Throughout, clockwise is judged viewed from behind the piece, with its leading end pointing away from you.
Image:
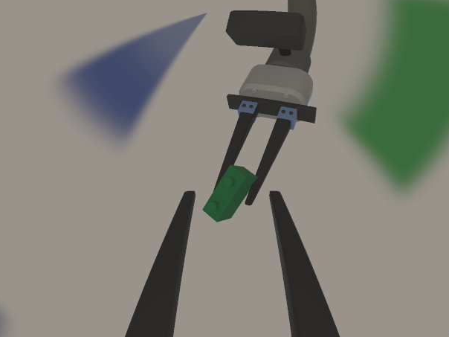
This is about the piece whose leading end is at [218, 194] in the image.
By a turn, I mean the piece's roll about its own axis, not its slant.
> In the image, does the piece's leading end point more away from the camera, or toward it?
Toward
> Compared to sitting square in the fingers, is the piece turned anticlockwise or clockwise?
Anticlockwise
